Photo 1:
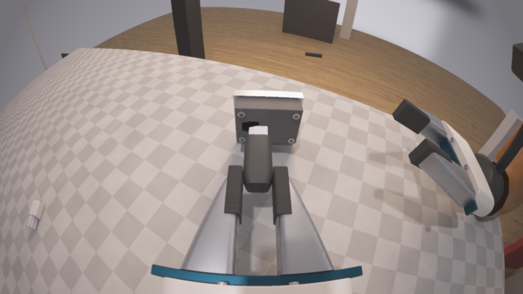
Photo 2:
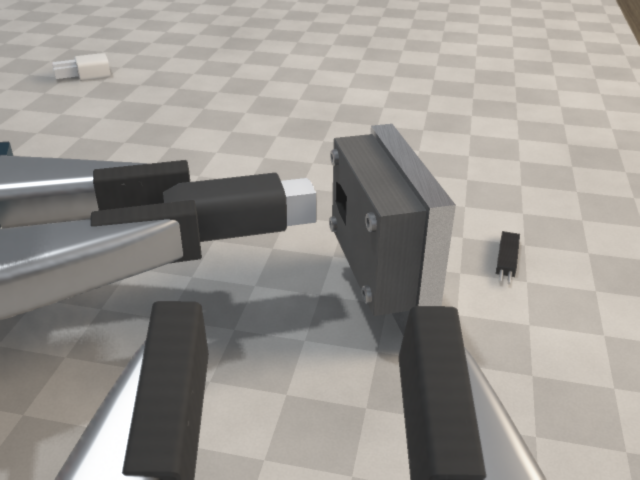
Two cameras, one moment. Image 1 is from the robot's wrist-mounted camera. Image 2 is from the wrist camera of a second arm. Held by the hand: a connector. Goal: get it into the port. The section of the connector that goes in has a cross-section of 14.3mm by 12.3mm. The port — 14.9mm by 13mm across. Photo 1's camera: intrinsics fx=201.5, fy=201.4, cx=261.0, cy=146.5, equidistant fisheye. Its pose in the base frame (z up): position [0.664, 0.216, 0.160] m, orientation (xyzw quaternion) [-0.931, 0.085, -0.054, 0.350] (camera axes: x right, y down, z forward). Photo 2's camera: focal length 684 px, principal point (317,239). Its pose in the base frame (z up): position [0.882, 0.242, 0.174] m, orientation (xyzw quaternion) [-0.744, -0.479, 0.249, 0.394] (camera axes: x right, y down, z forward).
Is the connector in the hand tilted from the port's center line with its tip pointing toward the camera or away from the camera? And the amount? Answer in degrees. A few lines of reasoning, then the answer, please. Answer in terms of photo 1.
Tip at (258,131)
50 mm back along its center line: (257,185)
If it were straight, that would be at (257,185)
The difference has a component of 0.0 px toward the camera
At about 0.78 px/mm, that's 0.0 / 0.78 = 0.0 mm
Its rear end leans asin(0.0 / 50) = 0° that way
=> 0 deg
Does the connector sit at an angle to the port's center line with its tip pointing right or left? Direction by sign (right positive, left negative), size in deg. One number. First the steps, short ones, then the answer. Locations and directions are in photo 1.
Tip at (258,131)
50 mm back along its center line: (257,185)
If it were straight, that would be at (257,185)
The difference has a component of 0.0 px left
At about 1.54 px/mm, that's 0.0 / 1.54 = 0.0 mm
Its rear end leans asin(0.0 / 50) = 0° that way
=> 0
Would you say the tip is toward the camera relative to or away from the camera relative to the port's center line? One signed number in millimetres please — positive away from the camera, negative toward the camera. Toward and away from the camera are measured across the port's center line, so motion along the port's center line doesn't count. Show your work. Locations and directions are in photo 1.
Photo 1: tip at (258,131), port at (250,127)
Photo 2: tip at (311,197), port at (341,201)
Let g be the gap along the axis, d the offset away from photo 1's camera, and s the offset to the right in photo 1
s ≈ 6.7 mm
In photo 1 it looks 3.3 mm out along the axis: 0.68 g + 0.73 d - 0.02 s = 3.3
In photo 2 it looks 10.3 mm out along the axis: 0.97 g + 0.13 d - 0.2 s = 10.3
Solving: g = 13.0 mm, d = -7.4 mm
=> -7.4
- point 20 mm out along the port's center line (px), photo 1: (249,143)
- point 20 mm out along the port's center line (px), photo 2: (289,207)
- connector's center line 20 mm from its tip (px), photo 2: (257,204)
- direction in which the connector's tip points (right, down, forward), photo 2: [0.97, -0.13, 0.20]
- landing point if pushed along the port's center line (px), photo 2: (346,193)
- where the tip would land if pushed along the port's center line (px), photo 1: (258,120)
